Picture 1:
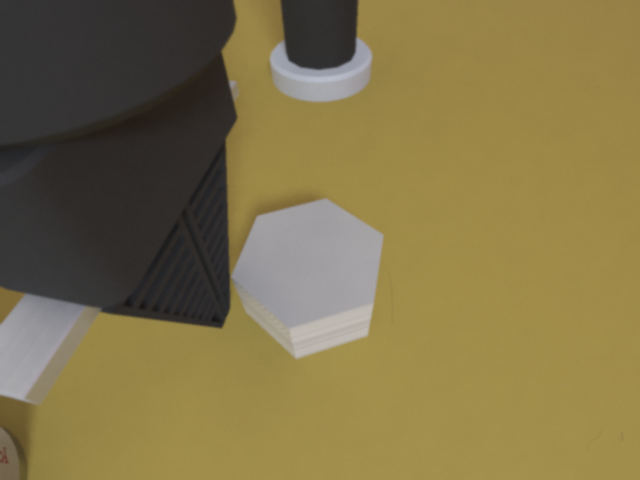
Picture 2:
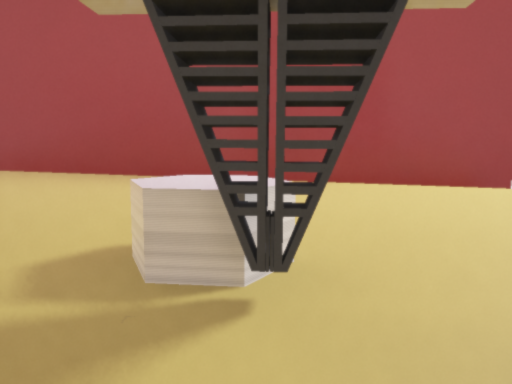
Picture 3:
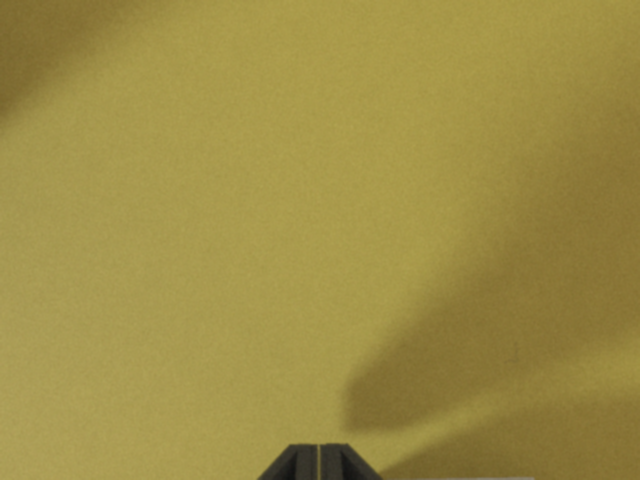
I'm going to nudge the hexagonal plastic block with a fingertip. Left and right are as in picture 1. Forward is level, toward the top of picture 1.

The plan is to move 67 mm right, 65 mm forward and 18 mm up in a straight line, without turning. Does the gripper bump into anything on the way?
Yes
